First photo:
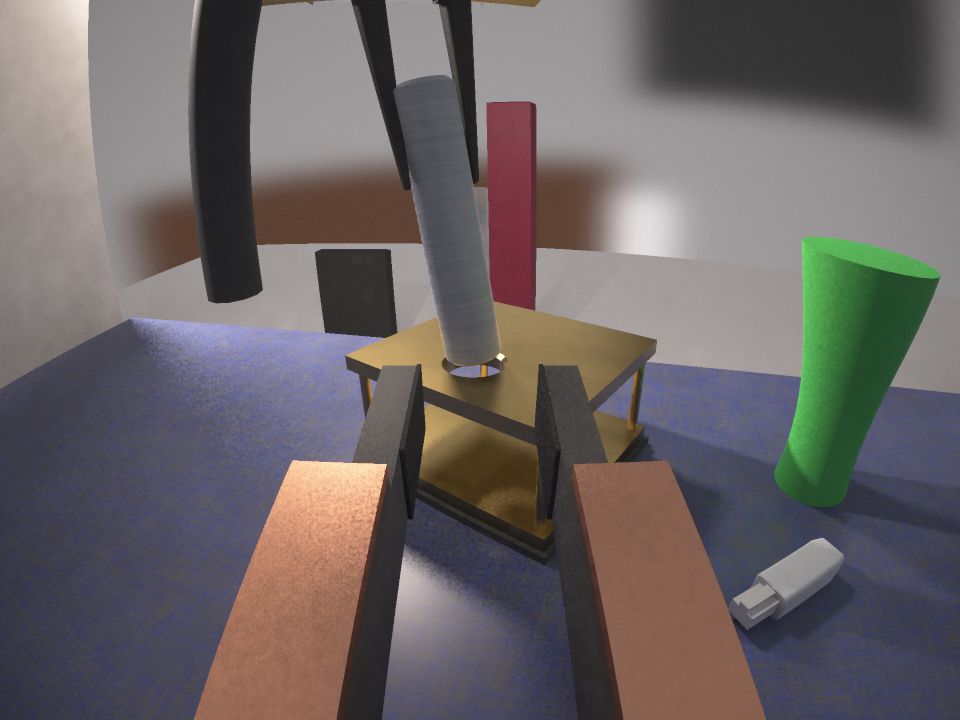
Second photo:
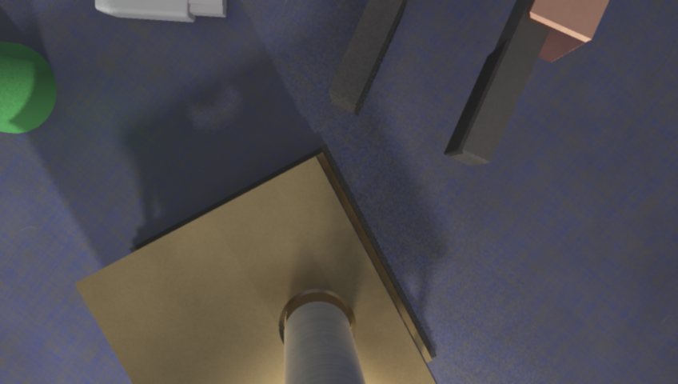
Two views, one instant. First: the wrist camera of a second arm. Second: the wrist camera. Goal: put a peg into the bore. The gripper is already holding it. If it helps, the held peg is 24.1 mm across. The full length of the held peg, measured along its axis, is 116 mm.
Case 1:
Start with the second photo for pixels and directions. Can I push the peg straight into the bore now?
Not yet. Tilt the peg's rear end 8° left and 4° toward the camera, pivoting on its tip. Then push it straight in.
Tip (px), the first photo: (474, 356)
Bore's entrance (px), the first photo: (474, 362)
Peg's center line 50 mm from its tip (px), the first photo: (452, 242)
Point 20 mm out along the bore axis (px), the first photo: (473, 318)
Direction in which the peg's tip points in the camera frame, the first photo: [0.17, 0.91, 0.38]
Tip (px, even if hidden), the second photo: (317, 330)
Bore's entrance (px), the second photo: (317, 326)
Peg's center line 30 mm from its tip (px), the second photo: (322, 373)
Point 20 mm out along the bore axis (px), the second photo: (313, 348)
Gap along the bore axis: 3 mm
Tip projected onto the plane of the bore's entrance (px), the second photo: (317, 327)
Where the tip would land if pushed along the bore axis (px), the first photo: (474, 362)
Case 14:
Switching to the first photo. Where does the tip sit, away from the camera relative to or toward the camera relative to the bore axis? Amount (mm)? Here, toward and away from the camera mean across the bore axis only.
0 mm
